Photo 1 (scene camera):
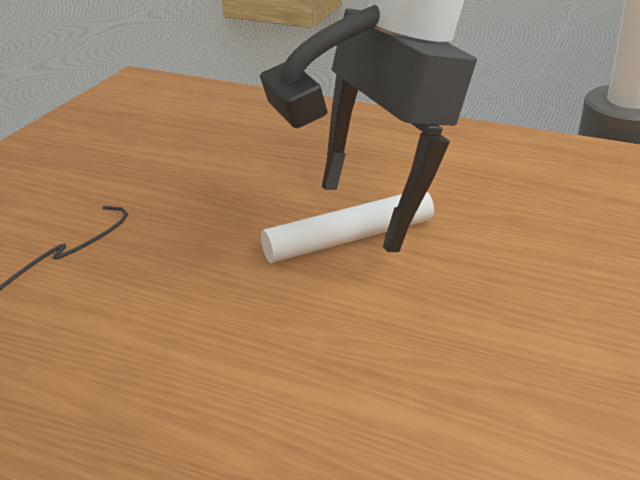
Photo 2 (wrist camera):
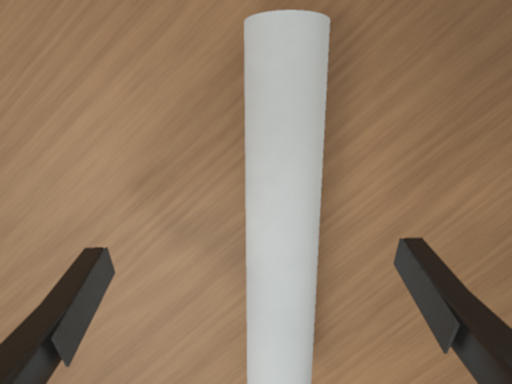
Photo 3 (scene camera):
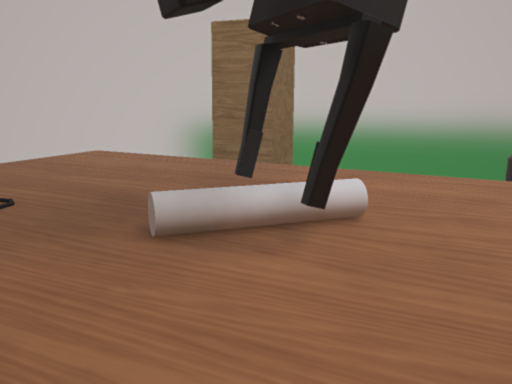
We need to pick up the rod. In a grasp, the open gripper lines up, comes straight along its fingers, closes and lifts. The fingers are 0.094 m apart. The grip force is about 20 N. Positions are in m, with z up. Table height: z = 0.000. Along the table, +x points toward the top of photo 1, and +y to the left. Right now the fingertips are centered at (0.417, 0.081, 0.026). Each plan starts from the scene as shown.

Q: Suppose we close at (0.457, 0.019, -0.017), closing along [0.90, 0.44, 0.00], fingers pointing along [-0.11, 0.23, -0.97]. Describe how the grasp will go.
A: A finger hits the table on the way in.

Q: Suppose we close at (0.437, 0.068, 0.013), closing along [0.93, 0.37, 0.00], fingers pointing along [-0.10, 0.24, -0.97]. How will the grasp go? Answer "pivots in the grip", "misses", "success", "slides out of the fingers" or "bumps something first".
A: success

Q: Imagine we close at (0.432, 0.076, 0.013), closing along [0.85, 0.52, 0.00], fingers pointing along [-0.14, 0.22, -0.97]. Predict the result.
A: It's held firmly, and lifts cleanly.

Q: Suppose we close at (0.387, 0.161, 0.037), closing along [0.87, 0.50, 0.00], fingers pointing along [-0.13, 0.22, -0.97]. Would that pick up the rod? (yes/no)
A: no

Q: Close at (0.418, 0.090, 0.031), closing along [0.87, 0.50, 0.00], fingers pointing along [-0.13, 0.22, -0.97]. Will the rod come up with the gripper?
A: No.

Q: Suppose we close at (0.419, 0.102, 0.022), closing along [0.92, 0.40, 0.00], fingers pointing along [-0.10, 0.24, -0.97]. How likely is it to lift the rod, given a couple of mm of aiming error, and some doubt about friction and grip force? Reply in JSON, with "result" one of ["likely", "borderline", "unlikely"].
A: {"result": "borderline"}

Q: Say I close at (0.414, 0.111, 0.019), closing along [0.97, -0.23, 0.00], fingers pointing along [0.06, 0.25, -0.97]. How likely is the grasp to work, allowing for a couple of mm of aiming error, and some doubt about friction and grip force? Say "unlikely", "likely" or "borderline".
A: unlikely

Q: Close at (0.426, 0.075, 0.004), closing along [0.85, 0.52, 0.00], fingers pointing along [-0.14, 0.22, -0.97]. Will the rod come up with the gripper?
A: Yes
